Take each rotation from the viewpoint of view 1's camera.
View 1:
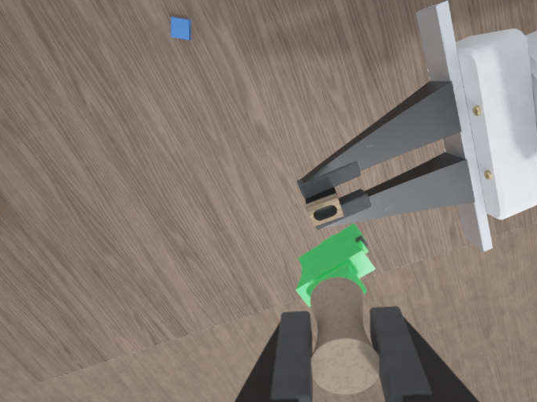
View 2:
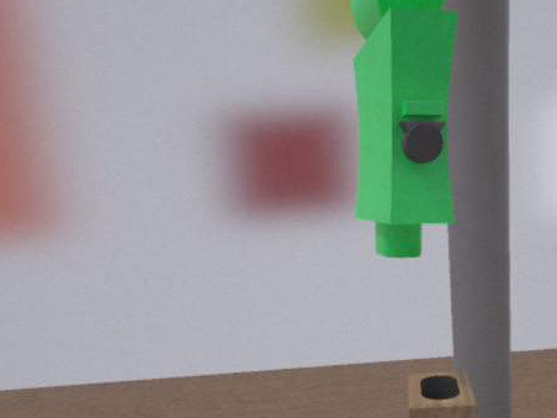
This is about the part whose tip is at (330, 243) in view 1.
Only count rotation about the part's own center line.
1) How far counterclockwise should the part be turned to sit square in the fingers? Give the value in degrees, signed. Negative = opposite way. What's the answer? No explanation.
-30.2
